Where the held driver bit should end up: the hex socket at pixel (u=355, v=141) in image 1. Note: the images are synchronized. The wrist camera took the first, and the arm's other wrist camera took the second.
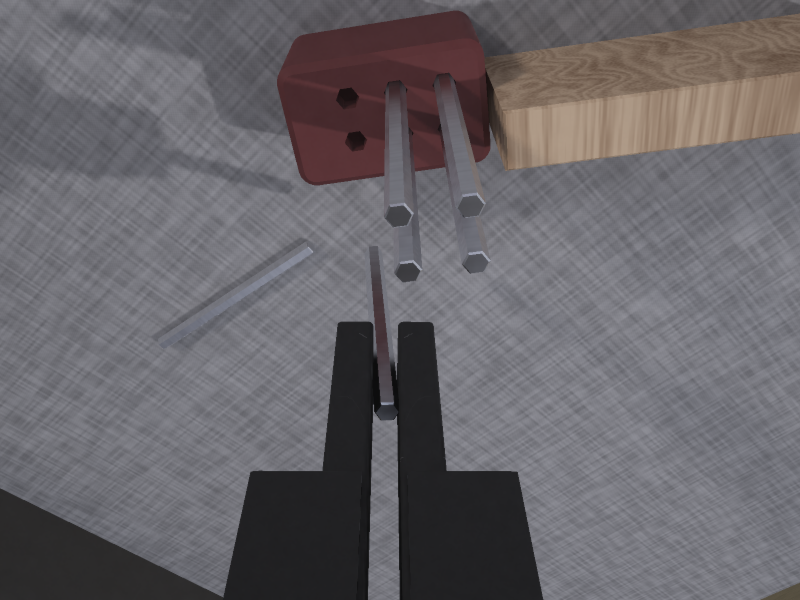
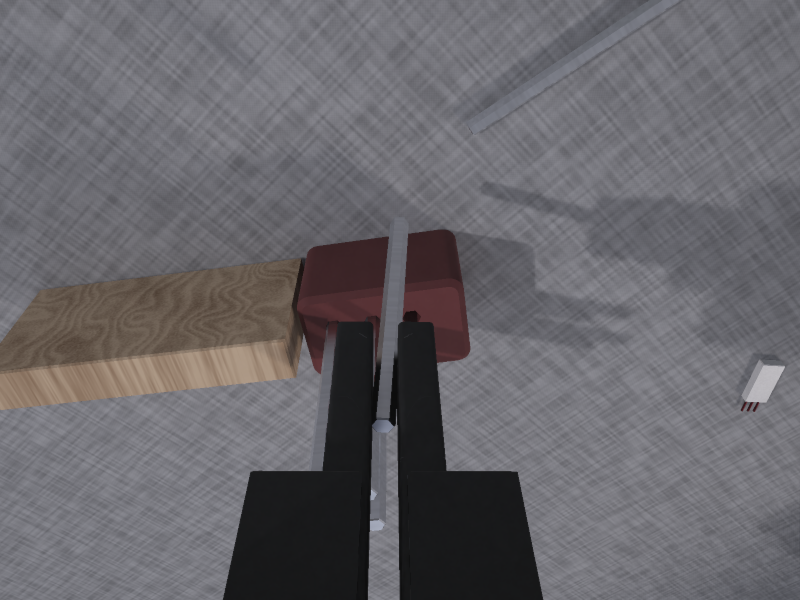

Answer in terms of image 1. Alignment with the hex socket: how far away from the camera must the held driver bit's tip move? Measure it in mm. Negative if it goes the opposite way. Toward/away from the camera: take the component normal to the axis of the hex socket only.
-32.8

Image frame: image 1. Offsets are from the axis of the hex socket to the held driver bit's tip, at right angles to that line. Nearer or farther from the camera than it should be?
farther

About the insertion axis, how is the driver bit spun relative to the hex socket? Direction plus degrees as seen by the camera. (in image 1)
CW 9°

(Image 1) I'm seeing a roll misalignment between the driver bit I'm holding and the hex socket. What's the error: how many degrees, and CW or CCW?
9° CW

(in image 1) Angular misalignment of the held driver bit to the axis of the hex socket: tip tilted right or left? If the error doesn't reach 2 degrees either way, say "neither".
Left

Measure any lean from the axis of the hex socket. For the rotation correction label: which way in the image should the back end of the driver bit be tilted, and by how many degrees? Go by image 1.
Left, 3°

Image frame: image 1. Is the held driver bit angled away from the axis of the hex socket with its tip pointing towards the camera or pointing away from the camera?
Away

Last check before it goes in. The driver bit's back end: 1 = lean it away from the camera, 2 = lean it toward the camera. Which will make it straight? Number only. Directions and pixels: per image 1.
1
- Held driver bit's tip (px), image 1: [373, 252]
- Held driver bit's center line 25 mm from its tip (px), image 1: [377, 295]
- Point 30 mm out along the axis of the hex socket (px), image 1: [350, 193]
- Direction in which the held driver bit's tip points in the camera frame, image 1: [-0.07, -0.49, 0.87]
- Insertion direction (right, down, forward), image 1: [-0.01, -0.57, 0.82]
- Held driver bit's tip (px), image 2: [399, 222]
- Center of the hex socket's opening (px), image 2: [411, 317]
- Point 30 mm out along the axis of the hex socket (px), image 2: [414, 384]
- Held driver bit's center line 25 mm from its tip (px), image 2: [394, 279]
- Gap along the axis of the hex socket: 0.4 mm
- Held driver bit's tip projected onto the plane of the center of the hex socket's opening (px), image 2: [399, 222]
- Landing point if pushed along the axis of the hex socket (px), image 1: [373, 252]

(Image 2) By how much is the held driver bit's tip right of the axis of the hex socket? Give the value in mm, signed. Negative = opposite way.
-2.5

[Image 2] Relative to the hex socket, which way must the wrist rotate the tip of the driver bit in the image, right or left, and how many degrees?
Left, 4 degrees
